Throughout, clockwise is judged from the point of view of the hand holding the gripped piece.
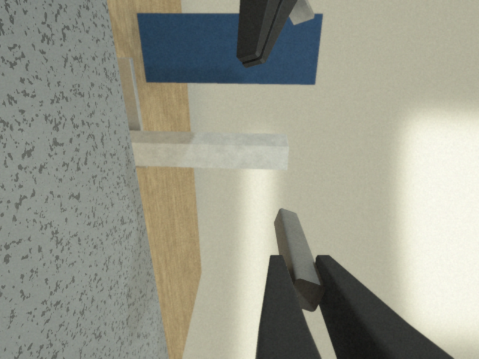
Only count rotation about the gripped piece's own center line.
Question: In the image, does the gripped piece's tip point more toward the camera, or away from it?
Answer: Away
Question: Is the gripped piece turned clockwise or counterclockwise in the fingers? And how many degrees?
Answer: Clockwise, 20°
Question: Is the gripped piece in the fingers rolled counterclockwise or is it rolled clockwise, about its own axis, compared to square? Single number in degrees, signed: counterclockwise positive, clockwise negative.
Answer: -20
